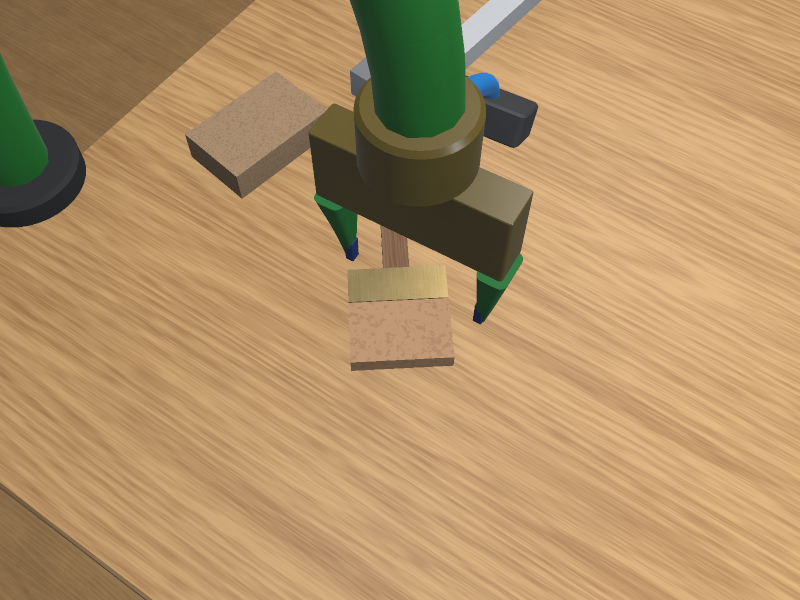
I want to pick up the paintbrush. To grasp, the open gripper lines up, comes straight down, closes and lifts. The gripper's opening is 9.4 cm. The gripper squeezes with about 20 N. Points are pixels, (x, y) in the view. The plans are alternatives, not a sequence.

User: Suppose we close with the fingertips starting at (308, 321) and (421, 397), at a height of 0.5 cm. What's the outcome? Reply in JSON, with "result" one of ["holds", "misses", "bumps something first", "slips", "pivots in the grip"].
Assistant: {"result": "slips"}

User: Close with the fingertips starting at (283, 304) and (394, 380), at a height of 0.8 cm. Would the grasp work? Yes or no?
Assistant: No

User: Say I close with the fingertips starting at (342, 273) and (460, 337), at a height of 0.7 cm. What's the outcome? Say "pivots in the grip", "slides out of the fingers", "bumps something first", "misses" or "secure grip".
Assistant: secure grip
